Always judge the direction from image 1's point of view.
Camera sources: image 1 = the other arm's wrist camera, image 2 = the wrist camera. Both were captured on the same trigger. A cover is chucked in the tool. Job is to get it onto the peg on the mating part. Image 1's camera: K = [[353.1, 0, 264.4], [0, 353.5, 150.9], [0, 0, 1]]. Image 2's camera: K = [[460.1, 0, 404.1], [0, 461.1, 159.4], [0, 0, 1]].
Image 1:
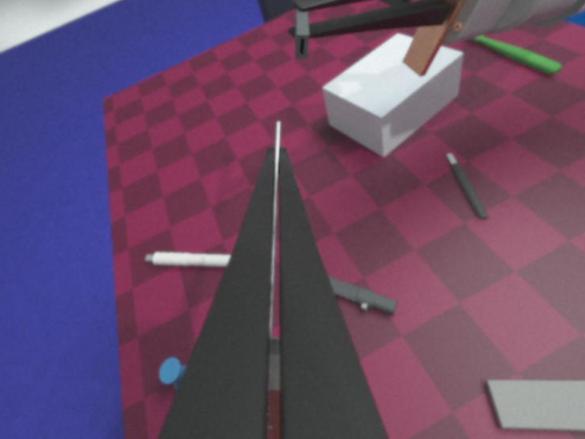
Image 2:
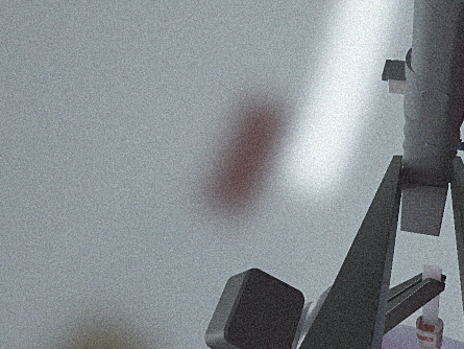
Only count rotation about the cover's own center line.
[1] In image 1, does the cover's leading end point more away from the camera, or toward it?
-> toward
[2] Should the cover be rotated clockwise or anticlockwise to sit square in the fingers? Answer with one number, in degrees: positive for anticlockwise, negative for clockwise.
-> -7
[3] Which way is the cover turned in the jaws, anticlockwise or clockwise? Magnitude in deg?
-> 7° anticlockwise
